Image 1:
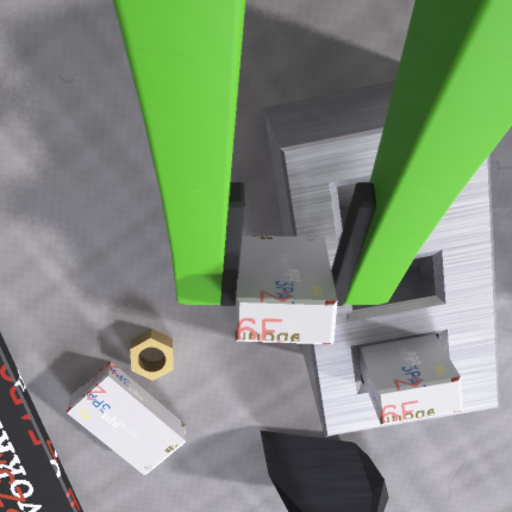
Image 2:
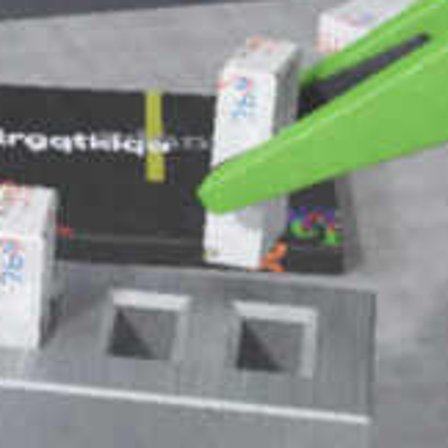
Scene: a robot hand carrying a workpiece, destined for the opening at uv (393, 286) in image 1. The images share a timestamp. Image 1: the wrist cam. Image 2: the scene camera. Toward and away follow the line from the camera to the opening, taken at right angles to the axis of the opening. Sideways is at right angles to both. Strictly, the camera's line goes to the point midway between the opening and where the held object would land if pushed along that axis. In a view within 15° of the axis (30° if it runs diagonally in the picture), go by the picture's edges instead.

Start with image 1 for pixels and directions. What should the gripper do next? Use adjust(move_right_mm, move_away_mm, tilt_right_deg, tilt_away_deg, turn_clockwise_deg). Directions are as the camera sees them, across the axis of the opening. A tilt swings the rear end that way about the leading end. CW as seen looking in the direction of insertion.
adjust(15.5, 15.4, 4, 1, -11)
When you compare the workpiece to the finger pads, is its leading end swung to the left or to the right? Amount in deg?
right, 4.3 degrees
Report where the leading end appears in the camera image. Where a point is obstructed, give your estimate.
(281, 254)
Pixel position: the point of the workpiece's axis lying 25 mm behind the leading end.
(285, 319)
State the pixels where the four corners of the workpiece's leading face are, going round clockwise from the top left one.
(243, 237), (320, 239), (318, 271), (242, 269)
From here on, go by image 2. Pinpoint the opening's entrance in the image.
(143, 325)
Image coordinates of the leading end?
(244, 247)
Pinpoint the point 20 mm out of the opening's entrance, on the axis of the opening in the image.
(154, 179)
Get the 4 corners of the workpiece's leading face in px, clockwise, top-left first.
(234, 226), (279, 234), (254, 269), (208, 261)
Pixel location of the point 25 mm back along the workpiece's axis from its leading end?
(262, 62)
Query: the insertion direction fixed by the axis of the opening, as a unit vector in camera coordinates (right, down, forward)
[-0.03, 0.88, 0.47]
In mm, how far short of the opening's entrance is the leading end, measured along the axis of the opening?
2.7 mm
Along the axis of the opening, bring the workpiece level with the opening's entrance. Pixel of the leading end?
(242, 266)
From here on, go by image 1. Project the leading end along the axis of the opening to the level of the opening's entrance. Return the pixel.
(279, 248)
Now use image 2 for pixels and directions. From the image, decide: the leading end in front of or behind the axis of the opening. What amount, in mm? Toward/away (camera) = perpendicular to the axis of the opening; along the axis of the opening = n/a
behind, 18.4 mm
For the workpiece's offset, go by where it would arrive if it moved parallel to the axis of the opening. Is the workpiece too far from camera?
Yes
